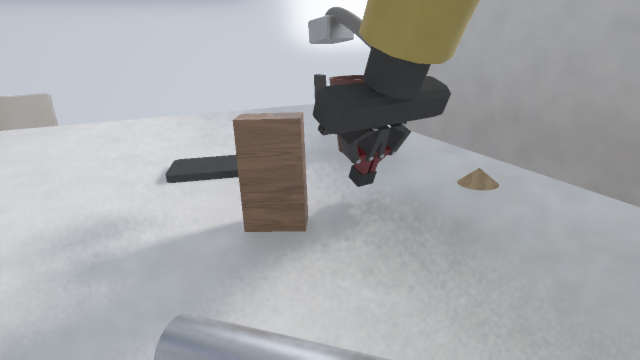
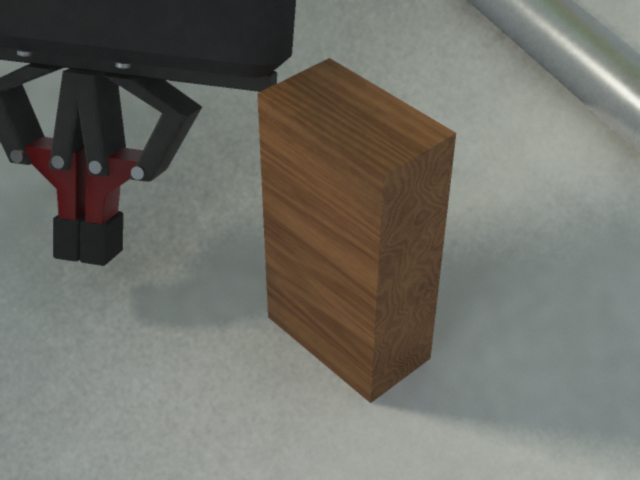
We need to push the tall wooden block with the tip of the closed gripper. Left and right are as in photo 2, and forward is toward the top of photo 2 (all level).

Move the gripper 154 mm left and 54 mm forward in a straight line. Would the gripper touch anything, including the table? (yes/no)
no
